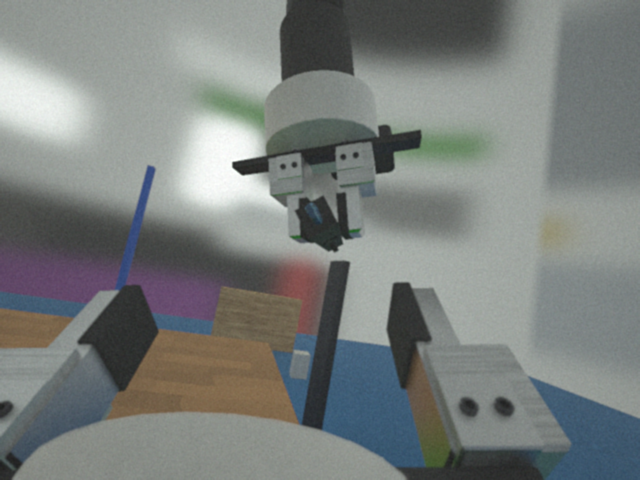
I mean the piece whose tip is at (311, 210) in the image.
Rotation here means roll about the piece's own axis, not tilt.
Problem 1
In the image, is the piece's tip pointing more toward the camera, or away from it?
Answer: Toward
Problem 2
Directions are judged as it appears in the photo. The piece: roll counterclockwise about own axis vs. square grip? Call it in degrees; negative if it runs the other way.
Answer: +23
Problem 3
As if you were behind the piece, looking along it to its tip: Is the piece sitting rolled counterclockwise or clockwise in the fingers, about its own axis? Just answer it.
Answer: Clockwise
